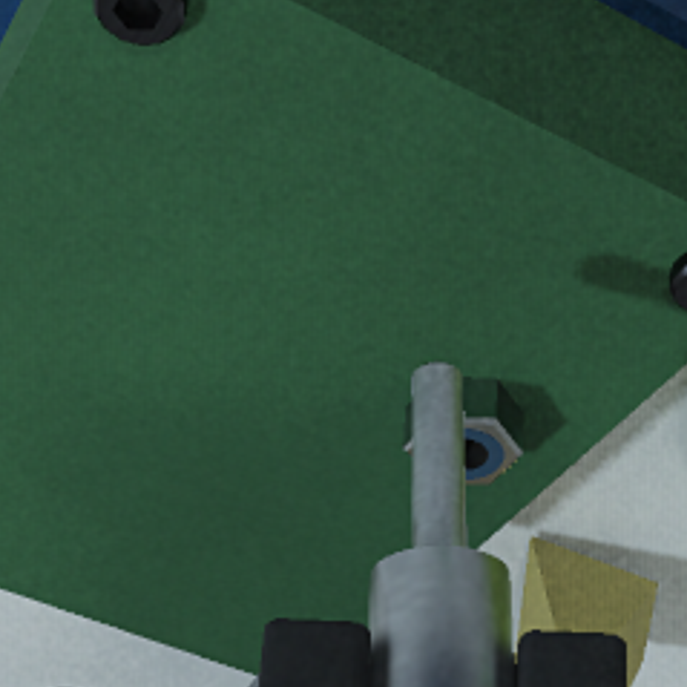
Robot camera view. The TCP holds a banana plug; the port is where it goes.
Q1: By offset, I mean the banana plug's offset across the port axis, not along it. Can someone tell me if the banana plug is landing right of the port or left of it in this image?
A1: It's landing left of it.
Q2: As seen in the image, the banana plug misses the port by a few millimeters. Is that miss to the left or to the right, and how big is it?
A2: To the left, 2.5 mm
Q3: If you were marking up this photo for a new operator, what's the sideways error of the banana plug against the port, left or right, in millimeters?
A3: Left, 2.5 mm
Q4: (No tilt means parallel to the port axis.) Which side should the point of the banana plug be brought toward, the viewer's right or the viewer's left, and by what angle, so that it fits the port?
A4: The viewer's right, 3°
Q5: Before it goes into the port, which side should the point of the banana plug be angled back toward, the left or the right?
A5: It should be angled back toward the right.
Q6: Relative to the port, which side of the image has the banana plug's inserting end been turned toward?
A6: Left
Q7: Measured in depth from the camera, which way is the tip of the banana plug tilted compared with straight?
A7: Toward the camera
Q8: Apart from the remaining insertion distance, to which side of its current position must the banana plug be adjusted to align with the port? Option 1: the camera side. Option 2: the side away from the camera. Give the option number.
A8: 2
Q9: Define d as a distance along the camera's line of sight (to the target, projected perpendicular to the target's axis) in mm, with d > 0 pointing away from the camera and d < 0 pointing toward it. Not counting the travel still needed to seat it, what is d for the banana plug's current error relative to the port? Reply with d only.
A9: -22.1
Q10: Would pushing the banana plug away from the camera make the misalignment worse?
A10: No
